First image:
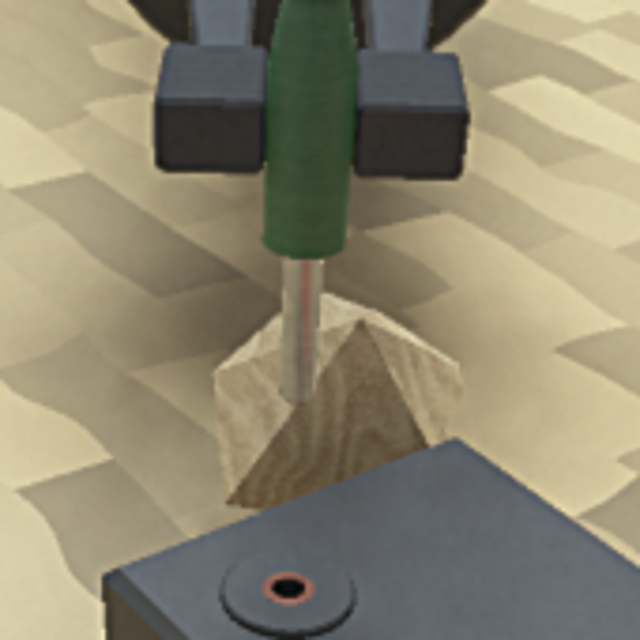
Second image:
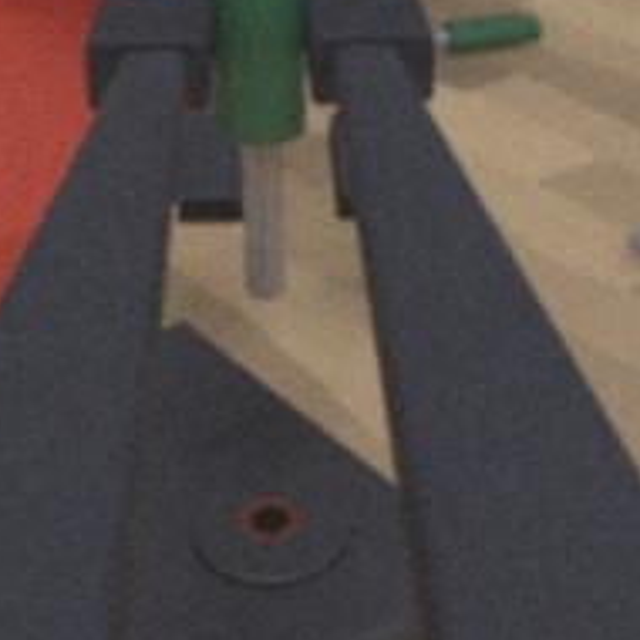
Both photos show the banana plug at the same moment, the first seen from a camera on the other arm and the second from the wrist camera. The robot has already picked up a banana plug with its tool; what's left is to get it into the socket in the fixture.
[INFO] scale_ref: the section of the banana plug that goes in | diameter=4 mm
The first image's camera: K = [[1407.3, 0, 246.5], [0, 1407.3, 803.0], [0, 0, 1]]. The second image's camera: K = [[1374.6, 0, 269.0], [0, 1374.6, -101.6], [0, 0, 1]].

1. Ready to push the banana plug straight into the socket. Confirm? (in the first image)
Yes. It's lined up and straight, so slide it straight in.
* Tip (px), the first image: (296, 398)
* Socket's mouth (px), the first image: (288, 588)
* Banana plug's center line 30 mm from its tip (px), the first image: (310, 119)
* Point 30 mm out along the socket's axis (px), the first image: (299, 371)
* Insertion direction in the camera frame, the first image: [-0.02, 0.69, 0.73]
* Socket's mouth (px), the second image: (270, 519)
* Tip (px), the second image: (265, 293)
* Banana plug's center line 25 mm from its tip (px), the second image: (259, 59)
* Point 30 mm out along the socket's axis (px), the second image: (263, 264)
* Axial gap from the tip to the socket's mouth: 26.7 mm
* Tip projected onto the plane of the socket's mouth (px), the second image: (270, 519)
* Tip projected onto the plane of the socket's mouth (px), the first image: (287, 588)
